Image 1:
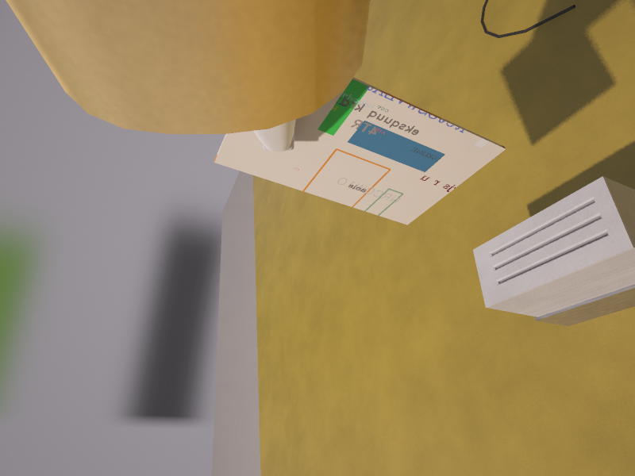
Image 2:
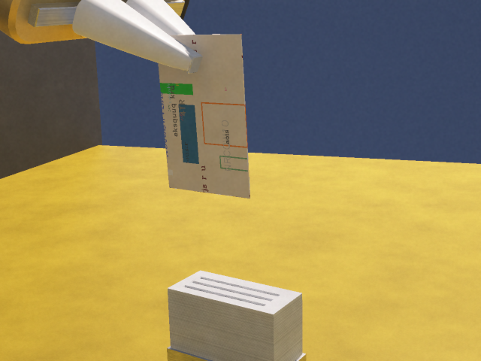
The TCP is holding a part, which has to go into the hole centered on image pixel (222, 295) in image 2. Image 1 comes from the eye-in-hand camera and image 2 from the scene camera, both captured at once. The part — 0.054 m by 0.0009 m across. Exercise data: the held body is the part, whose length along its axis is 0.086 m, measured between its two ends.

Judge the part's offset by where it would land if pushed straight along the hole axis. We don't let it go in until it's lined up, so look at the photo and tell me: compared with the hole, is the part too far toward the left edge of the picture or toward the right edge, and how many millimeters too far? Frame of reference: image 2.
Toward the left edge, 6.1 mm
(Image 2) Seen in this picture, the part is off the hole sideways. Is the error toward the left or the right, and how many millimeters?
Toward the left, 6.1 mm
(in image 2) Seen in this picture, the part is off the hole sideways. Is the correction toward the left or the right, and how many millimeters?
Toward the right, 6.1 mm
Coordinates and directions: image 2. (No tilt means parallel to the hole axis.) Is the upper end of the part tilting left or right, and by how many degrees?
Left, 2 degrees
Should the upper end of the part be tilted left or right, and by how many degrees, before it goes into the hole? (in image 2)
Right, 2 degrees
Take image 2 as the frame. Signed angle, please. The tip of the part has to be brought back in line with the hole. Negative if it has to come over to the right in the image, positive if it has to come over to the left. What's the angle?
2°
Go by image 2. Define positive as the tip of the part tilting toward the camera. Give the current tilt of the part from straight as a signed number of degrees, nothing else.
-2
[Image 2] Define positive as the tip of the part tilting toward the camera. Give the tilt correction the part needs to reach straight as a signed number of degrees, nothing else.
2
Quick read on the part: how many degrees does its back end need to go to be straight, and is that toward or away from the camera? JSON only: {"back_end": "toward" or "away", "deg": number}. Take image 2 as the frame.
{"back_end": "away", "deg": 2}
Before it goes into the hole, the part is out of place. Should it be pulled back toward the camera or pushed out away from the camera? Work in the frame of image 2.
Pulled back
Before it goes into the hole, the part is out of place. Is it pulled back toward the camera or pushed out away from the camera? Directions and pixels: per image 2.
Pushed out
